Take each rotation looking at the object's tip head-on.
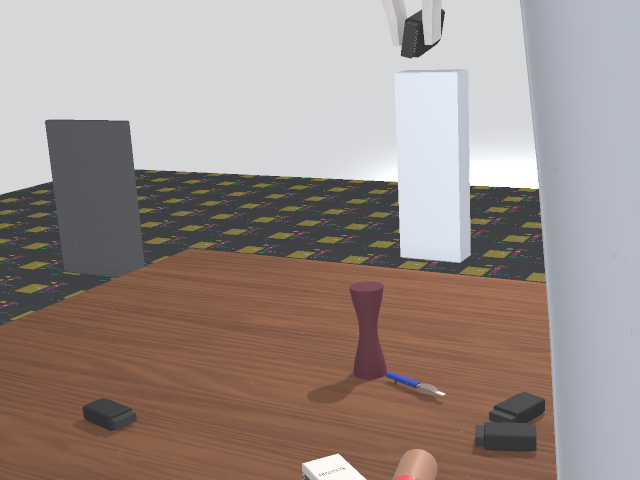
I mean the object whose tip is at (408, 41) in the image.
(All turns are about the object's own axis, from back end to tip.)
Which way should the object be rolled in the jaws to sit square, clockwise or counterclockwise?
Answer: Counterclockwise
